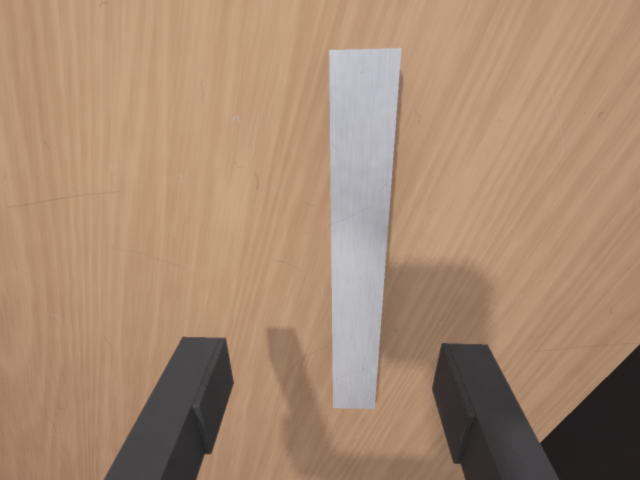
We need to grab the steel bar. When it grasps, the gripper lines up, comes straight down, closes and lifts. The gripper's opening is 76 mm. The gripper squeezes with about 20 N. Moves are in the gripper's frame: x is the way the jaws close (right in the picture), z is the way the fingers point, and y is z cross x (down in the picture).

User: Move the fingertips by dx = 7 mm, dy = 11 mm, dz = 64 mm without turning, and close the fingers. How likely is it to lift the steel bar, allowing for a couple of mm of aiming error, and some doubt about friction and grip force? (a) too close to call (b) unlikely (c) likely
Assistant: c

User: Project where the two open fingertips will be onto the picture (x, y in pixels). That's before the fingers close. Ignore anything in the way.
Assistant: [276, 285] and [415, 287]

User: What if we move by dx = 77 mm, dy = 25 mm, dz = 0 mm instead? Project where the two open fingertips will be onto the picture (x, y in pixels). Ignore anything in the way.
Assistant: [428, 411] and [625, 417]

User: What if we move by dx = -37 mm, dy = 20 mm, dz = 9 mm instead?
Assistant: [156, 375] and [333, 380]

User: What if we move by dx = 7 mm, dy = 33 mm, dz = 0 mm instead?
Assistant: [256, 417] and [440, 423]
